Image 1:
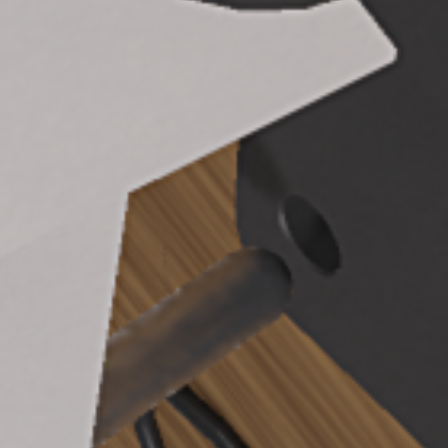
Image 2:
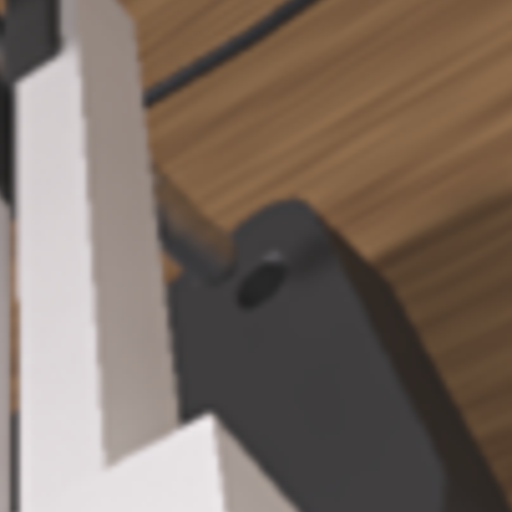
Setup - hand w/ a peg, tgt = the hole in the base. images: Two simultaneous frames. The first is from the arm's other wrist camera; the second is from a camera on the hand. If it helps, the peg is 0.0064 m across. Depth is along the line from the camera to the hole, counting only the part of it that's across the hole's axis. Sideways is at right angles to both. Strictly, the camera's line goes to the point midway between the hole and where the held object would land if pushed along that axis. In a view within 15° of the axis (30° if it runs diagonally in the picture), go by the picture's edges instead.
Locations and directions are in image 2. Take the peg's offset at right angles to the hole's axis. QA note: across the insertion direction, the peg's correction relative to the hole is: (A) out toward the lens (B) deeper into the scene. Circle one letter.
B
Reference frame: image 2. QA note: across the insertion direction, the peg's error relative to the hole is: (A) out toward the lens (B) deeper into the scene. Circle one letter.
A
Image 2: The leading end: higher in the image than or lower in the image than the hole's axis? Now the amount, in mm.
2.0 mm lower
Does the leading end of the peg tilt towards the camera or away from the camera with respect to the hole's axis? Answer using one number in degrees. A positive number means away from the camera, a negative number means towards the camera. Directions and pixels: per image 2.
-3
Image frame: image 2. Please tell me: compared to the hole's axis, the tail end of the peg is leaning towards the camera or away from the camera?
Away
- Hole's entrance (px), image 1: [309, 235]
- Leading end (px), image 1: [282, 266]
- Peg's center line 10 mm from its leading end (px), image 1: [183, 335]
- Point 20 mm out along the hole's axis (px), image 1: [112, 366]
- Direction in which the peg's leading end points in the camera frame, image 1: [0.80, -0.57, 0.20]
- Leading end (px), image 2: [227, 275]
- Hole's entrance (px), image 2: [260, 281]
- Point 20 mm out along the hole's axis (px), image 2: [146, 174]
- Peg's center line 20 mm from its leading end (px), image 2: [110, 161]
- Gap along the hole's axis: 4.3 mm
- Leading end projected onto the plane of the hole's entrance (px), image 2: [252, 297]
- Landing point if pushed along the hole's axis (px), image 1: [324, 238]
